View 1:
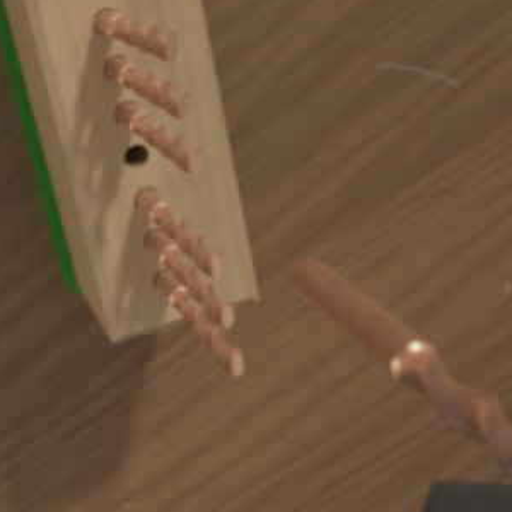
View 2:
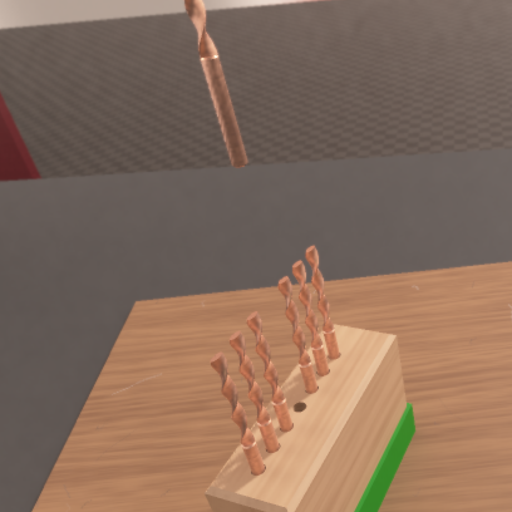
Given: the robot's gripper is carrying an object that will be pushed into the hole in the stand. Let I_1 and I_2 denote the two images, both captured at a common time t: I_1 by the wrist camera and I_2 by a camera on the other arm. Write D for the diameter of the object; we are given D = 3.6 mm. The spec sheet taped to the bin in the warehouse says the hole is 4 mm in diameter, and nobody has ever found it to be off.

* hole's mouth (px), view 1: (136, 156)
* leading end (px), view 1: (309, 276)
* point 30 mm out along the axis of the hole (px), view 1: (184, 197)
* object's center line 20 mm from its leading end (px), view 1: (394, 346)
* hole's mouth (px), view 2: (299, 407)
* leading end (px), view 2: (240, 164)
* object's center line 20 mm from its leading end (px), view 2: (214, 76)
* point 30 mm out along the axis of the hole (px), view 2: (277, 329)
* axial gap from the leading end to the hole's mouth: 76.6 mm
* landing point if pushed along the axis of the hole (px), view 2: (305, 401)
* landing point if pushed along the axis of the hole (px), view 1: (137, 140)
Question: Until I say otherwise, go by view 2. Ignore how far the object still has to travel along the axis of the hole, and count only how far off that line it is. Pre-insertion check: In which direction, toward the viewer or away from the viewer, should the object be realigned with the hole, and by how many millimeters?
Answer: Toward the viewer, 1.5 mm
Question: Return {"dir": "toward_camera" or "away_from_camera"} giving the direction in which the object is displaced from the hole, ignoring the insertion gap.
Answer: {"dir": "away_from_camera"}
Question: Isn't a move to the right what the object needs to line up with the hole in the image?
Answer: No
